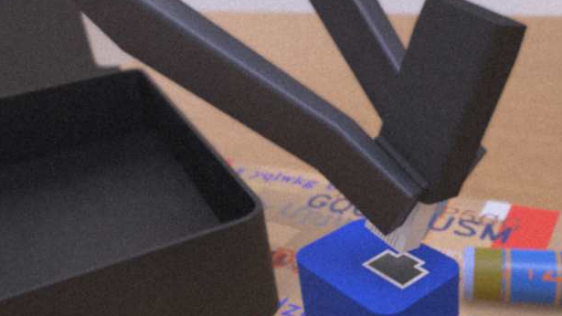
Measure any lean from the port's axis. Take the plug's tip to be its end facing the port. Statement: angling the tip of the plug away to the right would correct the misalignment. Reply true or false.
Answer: true

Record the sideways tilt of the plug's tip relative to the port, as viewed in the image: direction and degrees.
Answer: Left, 20.1°

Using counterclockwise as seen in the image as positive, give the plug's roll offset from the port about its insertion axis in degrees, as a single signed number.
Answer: 3.5

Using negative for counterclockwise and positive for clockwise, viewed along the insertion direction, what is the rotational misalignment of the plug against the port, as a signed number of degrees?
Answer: -3.5°

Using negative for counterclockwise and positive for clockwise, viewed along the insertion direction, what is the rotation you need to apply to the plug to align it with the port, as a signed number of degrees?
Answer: +3.5°

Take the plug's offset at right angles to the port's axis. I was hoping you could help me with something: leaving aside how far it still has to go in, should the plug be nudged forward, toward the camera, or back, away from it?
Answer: back
